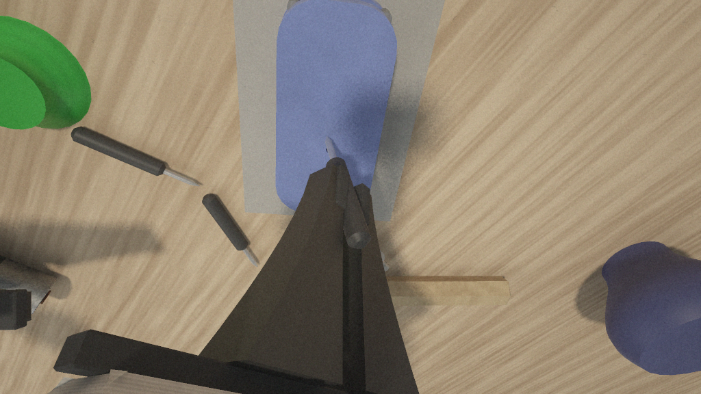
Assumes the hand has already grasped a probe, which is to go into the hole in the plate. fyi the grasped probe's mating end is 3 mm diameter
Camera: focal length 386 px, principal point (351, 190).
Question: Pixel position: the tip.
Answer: (326, 136)

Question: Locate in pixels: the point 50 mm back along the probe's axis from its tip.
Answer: (351, 216)

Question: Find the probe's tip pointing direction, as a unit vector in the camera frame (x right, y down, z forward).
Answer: [-0.22, -0.66, 0.72]

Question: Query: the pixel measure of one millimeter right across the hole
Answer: 2.2

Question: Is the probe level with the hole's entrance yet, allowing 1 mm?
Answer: yes

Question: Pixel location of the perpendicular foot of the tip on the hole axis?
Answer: (329, 150)

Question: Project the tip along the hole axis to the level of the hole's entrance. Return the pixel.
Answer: (326, 135)

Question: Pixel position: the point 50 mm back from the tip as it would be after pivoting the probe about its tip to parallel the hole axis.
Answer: (325, 209)

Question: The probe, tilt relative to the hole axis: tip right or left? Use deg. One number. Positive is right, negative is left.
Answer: -10

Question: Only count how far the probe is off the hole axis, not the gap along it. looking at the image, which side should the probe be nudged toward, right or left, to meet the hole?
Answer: right

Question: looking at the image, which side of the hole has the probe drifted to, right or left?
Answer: left

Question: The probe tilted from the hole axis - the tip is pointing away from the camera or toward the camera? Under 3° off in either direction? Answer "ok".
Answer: toward

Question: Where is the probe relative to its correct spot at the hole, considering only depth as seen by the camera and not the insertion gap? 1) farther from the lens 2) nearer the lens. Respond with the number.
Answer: 2

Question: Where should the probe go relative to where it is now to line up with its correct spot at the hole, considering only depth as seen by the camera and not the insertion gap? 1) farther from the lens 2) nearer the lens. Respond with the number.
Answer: 1
